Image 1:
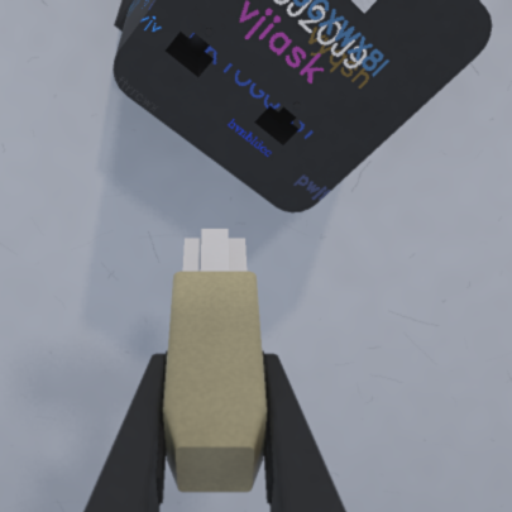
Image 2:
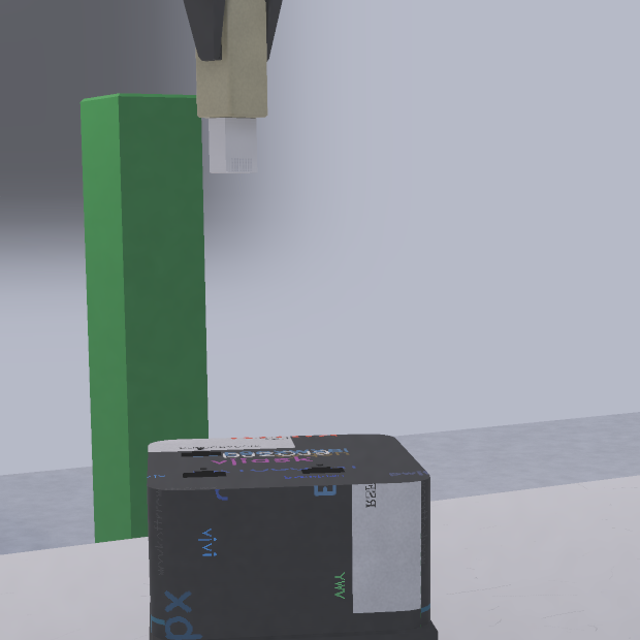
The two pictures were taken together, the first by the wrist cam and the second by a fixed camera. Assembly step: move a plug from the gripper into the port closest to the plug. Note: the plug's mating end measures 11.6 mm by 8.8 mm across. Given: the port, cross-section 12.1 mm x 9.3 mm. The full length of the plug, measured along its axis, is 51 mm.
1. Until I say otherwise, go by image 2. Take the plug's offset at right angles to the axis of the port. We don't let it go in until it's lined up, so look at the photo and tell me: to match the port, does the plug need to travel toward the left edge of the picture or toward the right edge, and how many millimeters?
Toward the left edge, 9.8 mm
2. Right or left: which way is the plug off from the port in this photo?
It's off to the right.
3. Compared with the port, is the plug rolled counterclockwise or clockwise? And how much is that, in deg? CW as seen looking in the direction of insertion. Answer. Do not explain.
Counterclockwise, 40°
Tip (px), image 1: (214, 251)
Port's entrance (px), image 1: (189, 54)
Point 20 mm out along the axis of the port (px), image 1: (187, 84)
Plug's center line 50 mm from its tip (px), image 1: (214, 461)
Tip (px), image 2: (233, 173)
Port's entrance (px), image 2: (204, 474)
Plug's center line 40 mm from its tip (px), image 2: (230, 23)
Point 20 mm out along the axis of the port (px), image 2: (202, 404)
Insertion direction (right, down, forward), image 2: [0.01, 0.99, 0.14]
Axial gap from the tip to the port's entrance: 83.9 mm
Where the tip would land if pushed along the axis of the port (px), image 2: (239, 473)
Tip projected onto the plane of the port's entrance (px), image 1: (214, 78)
